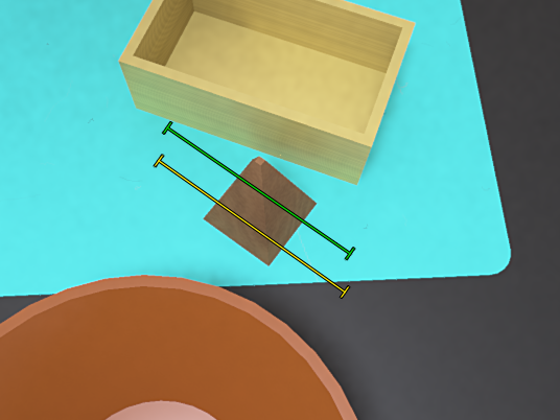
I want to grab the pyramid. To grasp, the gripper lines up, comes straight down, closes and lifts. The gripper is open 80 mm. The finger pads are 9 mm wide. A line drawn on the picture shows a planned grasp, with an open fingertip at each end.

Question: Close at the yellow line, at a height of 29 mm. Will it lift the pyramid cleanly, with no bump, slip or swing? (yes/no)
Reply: no
